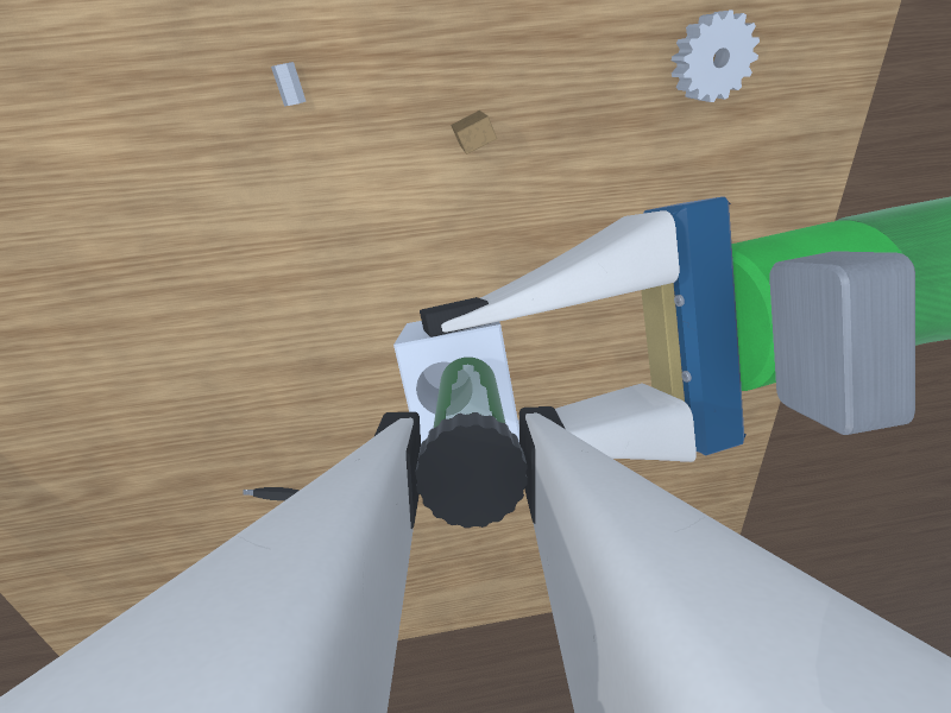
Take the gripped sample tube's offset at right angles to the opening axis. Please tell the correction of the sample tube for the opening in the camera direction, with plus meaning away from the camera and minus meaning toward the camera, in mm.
+5.4 mm
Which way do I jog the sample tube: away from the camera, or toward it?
away
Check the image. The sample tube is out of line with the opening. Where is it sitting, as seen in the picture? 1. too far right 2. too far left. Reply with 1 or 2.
1
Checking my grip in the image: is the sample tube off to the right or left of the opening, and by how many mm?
Right, 9.0 mm
